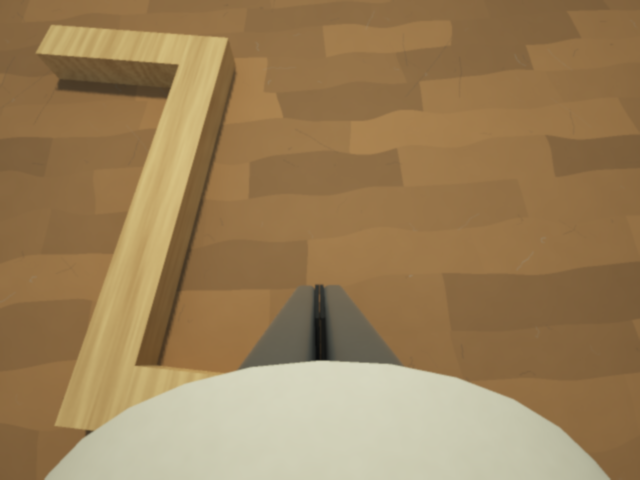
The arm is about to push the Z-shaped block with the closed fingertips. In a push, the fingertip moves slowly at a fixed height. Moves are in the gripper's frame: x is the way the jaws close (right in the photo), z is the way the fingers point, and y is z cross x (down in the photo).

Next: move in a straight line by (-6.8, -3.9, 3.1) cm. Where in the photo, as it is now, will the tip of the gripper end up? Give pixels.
(129, 171)

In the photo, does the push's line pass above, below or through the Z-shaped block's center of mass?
Through it

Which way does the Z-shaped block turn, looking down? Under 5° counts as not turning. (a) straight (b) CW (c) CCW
a
